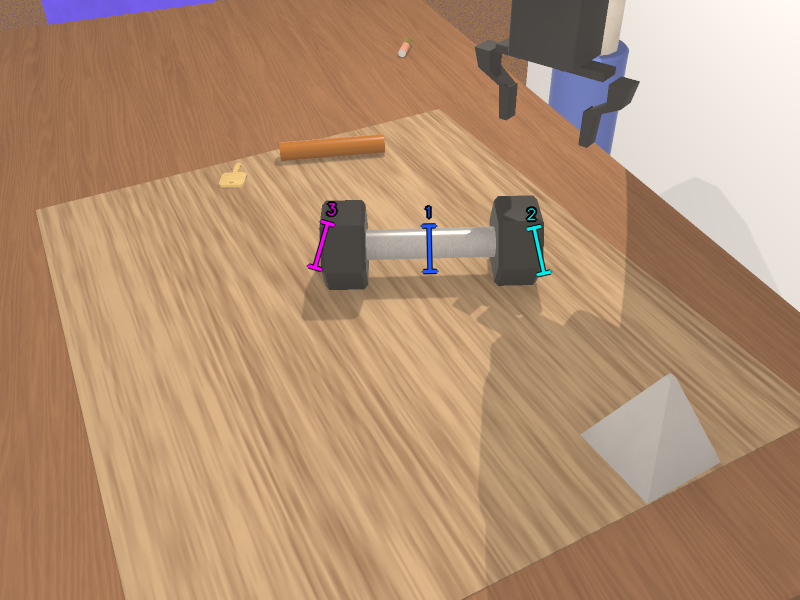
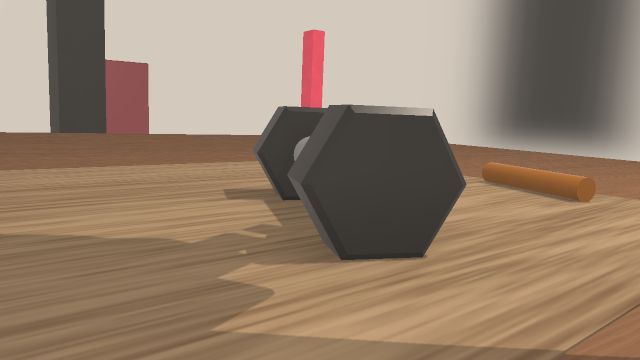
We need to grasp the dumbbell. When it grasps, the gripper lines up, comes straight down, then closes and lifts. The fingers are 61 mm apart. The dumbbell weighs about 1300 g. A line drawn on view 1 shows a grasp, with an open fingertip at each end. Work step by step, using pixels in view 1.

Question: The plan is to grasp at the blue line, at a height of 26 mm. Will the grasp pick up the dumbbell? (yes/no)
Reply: Open fingertips: [430, 271] and [428, 226]
Way in: clear.
The fingers overlap it by 16 mm from their tips.
Width at the pads: 23 mm
Once gripped, the pads press on it head-on.
Weight: about 1300 g
Center of mass: [430, 243], 1 mm horizontally from the middle of where it's gripped
The pads can hold that.
Answer: yes
